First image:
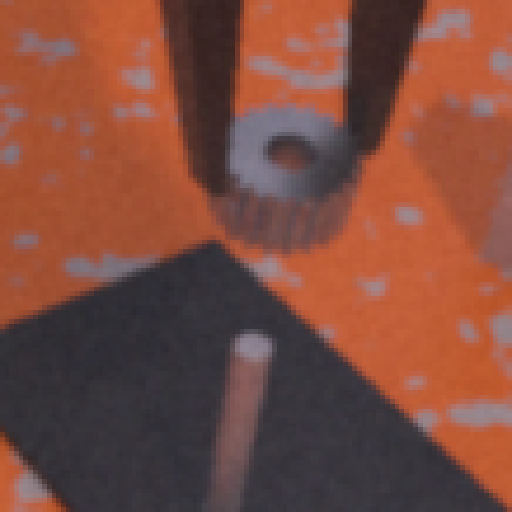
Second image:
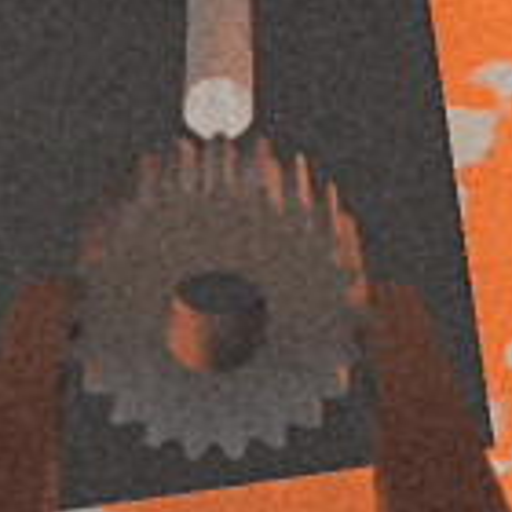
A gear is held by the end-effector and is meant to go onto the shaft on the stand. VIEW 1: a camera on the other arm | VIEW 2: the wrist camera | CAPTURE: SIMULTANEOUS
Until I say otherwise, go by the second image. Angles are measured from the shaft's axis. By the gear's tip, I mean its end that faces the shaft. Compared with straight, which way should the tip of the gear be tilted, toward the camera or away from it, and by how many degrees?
Toward the camera, 5°
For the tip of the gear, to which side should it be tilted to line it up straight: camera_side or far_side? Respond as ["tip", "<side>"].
["tip", "camera_side"]
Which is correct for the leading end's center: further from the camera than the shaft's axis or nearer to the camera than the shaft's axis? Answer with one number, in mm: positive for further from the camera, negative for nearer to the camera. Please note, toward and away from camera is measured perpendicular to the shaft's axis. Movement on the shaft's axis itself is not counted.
1
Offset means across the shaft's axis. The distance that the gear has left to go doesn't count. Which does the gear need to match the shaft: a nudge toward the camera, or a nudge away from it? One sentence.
It needs a nudge toward the camera.
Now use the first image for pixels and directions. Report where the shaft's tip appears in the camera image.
(253, 344)
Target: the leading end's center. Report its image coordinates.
(276, 205)
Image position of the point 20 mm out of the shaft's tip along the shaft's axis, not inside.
(272, 246)
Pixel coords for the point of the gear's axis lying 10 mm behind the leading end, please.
(290, 154)
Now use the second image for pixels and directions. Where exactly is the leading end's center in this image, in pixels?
(217, 266)
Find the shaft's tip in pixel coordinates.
(218, 111)
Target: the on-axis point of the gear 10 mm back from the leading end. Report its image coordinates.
(216, 319)
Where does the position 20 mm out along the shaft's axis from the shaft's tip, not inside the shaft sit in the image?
(218, 215)
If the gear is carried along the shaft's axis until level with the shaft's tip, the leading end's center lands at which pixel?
(218, 120)
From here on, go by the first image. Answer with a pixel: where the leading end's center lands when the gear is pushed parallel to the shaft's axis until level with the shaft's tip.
(250, 340)
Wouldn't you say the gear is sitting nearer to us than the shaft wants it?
No
